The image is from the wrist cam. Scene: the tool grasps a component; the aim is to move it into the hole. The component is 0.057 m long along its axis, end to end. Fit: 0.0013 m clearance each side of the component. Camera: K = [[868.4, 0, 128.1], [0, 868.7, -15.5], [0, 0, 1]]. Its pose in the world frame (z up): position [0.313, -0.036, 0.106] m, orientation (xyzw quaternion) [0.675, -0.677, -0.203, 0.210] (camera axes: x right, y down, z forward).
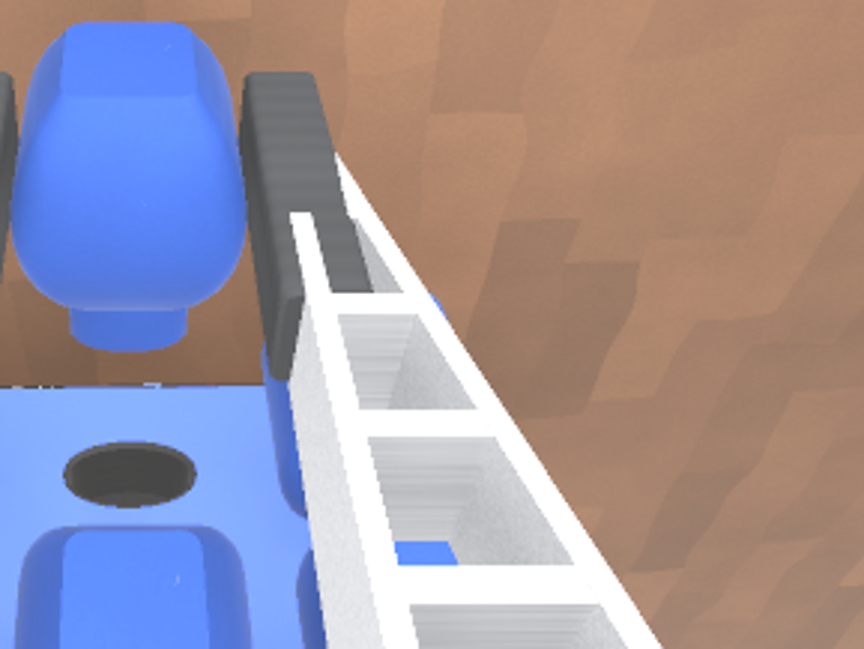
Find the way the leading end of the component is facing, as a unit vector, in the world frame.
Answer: [-1.00, 0.00, 0.00]
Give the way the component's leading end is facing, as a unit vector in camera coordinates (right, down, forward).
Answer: [0.00, 0.83, 0.56]
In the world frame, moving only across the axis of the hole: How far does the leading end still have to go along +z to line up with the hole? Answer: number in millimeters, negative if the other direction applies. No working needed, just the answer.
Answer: 8
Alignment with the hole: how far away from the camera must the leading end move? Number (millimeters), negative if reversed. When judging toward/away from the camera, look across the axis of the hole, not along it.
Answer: -8
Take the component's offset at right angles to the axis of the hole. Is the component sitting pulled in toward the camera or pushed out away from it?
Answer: Pushed out away from the camera, 8 mm.
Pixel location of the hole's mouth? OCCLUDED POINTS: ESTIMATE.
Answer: (130, 473)
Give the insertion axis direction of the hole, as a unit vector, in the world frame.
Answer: [-1.00, 0.00, 0.00]
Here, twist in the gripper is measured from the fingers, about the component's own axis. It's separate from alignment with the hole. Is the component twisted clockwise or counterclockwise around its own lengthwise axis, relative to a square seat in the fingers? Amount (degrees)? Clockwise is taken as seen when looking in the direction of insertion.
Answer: 0 degrees
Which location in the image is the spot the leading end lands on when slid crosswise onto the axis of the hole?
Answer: (130, 378)
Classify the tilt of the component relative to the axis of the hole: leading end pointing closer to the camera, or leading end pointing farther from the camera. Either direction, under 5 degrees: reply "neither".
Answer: neither
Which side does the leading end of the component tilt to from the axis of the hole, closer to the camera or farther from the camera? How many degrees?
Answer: 0 degrees
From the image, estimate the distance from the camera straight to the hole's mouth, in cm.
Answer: 17.1 cm
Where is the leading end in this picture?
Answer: (128, 333)
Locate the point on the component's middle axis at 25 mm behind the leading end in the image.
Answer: (128, 228)
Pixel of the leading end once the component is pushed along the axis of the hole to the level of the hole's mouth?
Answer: (128, 428)
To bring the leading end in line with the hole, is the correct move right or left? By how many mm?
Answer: 0 mm
